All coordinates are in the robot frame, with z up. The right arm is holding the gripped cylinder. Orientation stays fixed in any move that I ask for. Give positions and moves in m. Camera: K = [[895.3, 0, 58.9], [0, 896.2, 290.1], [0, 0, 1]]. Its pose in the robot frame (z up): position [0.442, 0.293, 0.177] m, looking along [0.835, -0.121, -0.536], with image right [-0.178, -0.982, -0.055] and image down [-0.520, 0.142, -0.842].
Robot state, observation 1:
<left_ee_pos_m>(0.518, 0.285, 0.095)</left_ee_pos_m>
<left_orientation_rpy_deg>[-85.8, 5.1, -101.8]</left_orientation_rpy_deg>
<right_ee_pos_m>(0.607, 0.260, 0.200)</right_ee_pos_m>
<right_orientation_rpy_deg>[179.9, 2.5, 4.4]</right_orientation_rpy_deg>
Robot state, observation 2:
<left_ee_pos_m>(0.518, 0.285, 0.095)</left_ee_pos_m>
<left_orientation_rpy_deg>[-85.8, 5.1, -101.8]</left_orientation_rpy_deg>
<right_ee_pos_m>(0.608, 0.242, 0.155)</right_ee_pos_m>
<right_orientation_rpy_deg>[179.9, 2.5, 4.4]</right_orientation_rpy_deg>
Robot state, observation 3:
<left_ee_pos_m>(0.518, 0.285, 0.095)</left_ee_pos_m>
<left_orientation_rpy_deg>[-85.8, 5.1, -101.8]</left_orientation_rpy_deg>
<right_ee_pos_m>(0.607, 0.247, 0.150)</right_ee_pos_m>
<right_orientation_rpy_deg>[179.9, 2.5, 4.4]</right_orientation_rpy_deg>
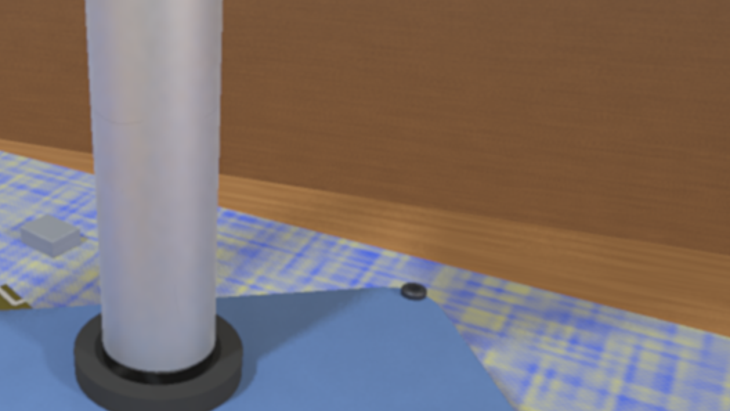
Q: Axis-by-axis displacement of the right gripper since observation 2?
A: (-0.001, 0.005, -0.005)
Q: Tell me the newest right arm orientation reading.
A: [179.9, 2.5, 4.4]
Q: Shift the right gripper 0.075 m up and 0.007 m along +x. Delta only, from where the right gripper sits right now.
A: (0.007, 0.000, 0.075)
